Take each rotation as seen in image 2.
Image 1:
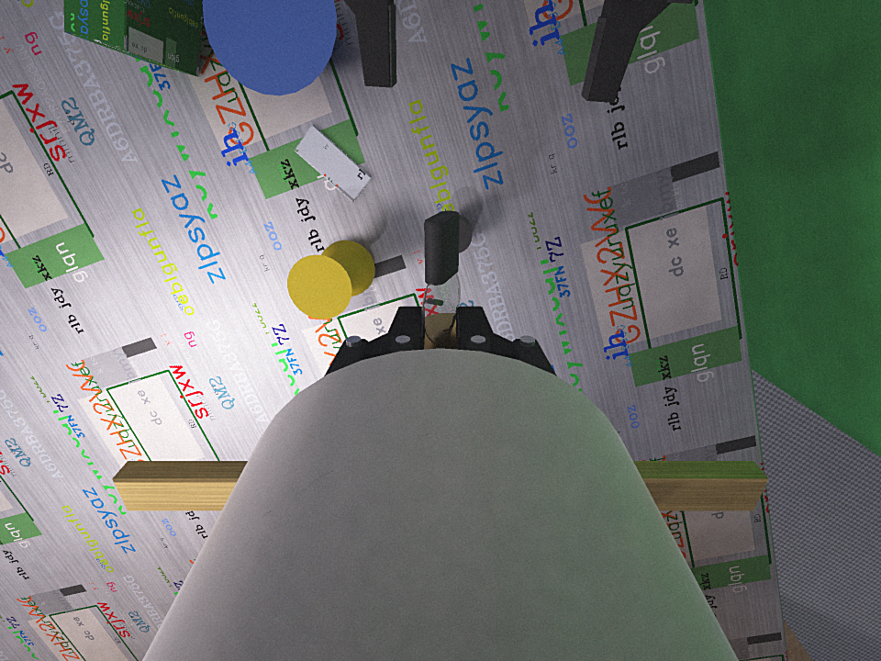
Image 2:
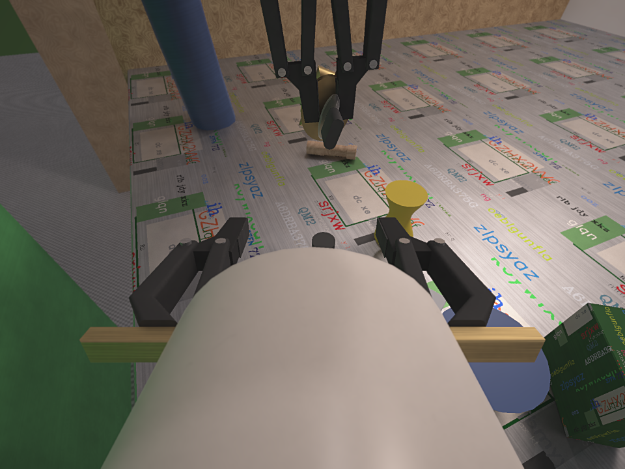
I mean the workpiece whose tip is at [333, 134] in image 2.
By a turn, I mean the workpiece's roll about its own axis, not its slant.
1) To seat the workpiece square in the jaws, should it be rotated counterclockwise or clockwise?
Counterclockwise
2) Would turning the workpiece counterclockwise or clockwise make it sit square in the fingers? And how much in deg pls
24 degrees counterclockwise
